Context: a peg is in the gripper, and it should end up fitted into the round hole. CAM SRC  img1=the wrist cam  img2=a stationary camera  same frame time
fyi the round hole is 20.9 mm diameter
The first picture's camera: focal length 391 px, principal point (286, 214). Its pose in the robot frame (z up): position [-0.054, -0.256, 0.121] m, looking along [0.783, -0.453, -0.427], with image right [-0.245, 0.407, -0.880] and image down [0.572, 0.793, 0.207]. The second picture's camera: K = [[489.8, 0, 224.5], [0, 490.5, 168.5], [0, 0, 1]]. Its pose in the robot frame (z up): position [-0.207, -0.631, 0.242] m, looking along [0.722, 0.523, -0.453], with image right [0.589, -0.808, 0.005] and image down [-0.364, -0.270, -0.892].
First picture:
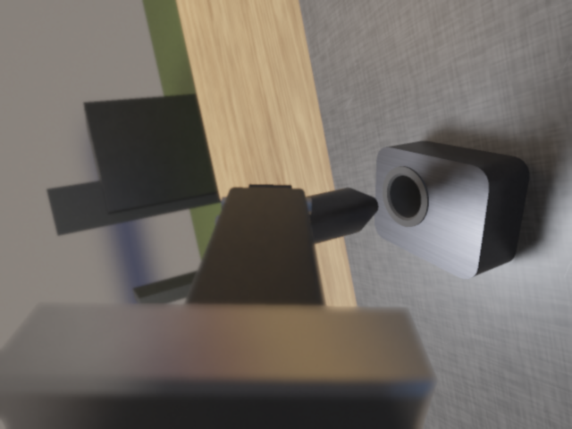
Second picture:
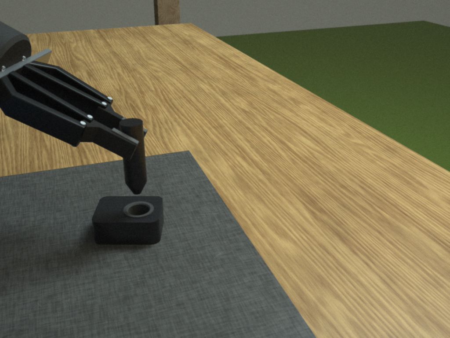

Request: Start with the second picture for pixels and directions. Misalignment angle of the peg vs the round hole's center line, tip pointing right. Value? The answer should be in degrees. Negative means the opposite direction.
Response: 0
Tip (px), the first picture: (373, 204)
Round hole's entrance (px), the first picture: (403, 197)
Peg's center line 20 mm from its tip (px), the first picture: (336, 213)
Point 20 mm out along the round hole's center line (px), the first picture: (370, 205)
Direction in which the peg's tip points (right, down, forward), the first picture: [0.88, -0.21, 0.43]
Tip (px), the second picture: (137, 192)
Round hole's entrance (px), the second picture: (138, 209)
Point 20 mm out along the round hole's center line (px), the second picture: (136, 191)
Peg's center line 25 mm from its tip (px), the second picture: (135, 169)
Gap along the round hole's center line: 18 mm
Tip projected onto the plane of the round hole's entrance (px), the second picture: (138, 209)
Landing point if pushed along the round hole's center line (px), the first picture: (403, 197)
